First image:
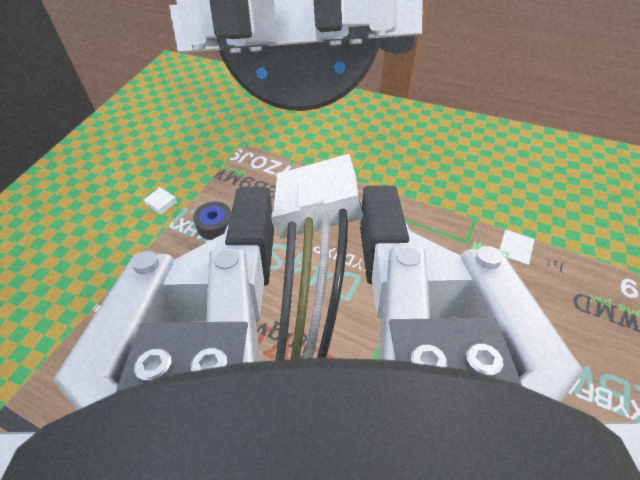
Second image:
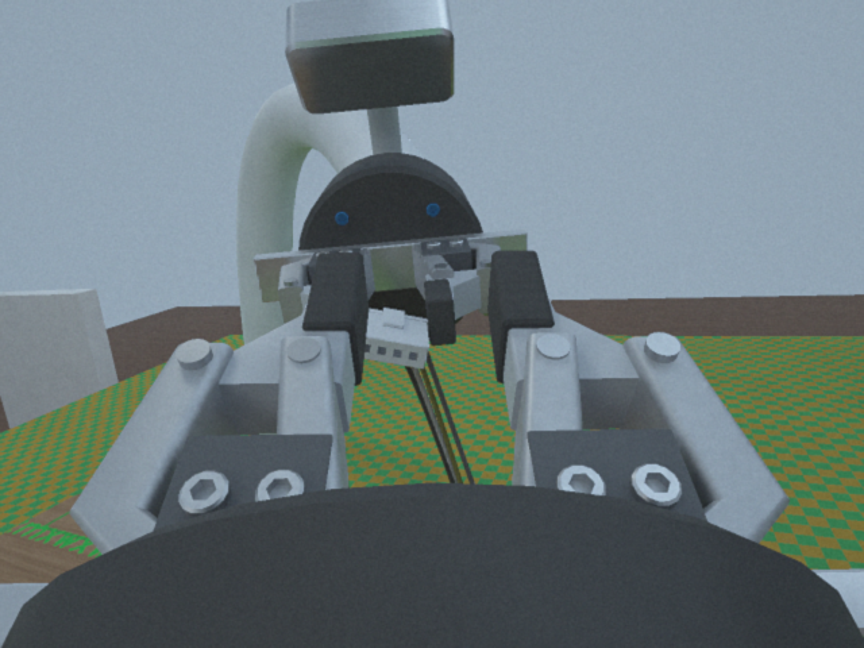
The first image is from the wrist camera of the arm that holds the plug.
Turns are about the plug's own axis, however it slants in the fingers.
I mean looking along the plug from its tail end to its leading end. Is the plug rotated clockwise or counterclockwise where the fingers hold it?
Counterclockwise
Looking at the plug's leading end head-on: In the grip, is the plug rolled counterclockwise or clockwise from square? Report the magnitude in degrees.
Clockwise, 17.1°
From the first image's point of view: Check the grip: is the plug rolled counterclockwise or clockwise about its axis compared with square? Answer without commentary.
Counterclockwise
